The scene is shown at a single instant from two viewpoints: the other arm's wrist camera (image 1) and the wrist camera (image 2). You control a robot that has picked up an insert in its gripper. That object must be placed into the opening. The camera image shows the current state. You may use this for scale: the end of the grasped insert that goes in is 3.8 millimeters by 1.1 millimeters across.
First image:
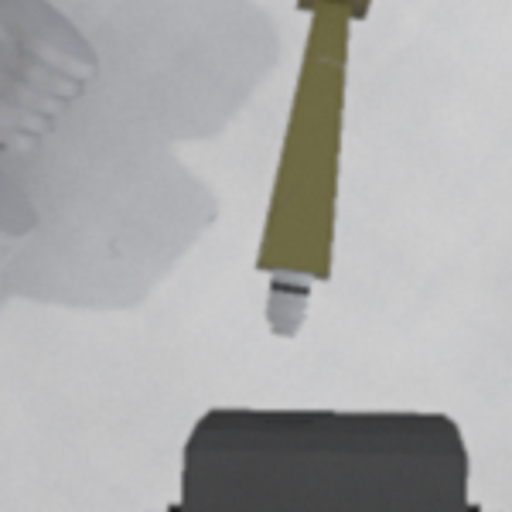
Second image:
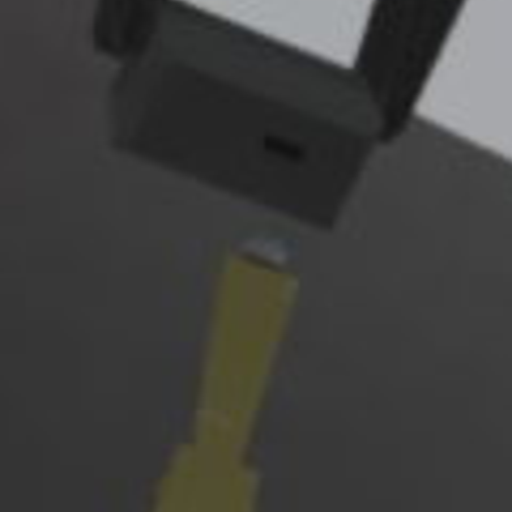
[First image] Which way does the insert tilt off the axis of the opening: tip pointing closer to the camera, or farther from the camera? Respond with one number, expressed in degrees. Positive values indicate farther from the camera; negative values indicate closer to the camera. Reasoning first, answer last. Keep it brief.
If it were straight, the insert would be seen about 82° from end-on
It's seen about 99° from end-on
Its back end leans 99 - 82 = 17° farther from the camera, so its tip points closer to the camera
So: -17

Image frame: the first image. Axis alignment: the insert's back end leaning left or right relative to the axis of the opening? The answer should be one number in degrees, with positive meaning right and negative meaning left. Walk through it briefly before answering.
Tip at (282, 335)
30 mm back along its center line: (328, 31)
If it were straight, that would be at (287, 9)
The difference has a component of 43.0 px right
At about 10.5 px/mm, that's 43.0 / 10.5 = 4.1 mm
Its back end leans asin(4.1 / 30) = 8° that way, so its tip points left
So: 8

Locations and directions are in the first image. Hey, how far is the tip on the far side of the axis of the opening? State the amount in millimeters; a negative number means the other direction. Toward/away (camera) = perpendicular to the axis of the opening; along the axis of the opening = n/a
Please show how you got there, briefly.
The first image: tip at (282, 335), opening at (287, 421)
The second image: tip at (267, 239), opening at (283, 148)
Let g be the gap along the axis, d the offset away from the first image's camera, and s the offset to the right in the first image
s ≈ -0.5 mm
In the first image it looks 7.7 mm out along the axis: 0.98 g + 0.2 d = 7.7
In the second image it looks 8.0 mm out along the axis: 0.39 g + 0.74 d - 0.55 s = 8.0
Solving: g = 6.4 mm, d = 7.1 mm
So: 7.1
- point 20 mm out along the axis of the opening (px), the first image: (290, 191)
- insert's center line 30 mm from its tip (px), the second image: (215, 457)
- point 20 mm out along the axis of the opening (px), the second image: (306, 234)
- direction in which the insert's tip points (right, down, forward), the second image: [0.20, -0.57, 0.80]
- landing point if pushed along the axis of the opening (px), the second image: (261, 212)
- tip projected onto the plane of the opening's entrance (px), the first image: (281, 406)

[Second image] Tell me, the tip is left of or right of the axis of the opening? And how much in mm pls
left, 3.6 mm
